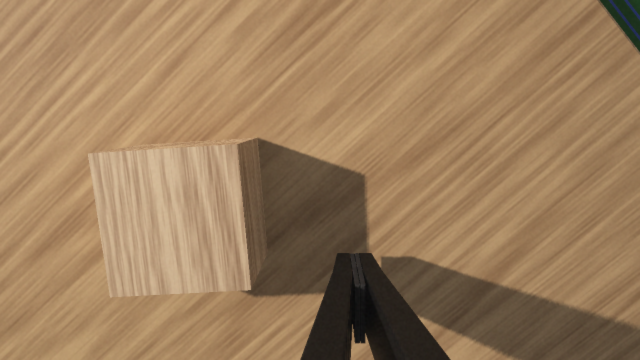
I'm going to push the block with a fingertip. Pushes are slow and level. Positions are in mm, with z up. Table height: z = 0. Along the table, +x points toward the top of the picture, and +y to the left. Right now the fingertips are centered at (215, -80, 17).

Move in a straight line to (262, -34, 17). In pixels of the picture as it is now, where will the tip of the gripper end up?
(237, 161)

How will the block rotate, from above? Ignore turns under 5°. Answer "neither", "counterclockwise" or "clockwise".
counterclockwise

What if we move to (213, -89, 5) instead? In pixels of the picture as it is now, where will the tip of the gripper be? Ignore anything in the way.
(372, 270)

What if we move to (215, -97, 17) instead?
(394, 277)

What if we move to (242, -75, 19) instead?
(342, 213)
